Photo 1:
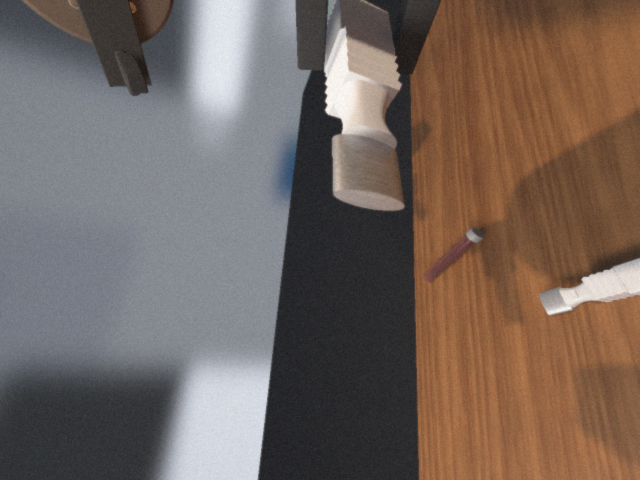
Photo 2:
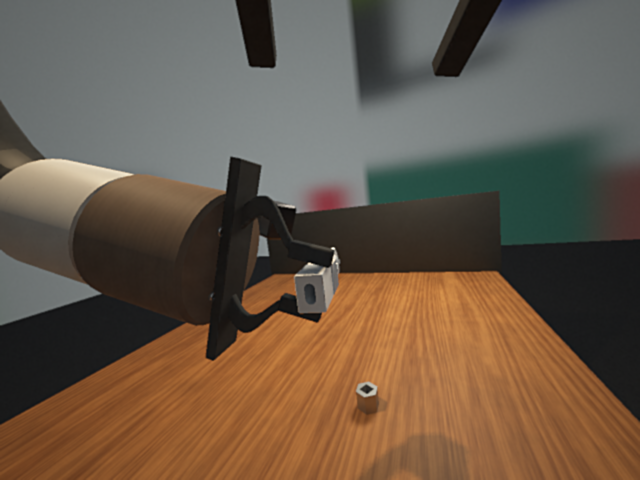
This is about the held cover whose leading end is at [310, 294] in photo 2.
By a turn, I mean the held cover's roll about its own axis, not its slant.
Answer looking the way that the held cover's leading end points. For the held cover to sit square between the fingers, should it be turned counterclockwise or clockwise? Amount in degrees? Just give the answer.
17.7° counterclockwise
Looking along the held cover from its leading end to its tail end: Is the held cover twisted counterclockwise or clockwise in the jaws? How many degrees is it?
17.7° counterclockwise
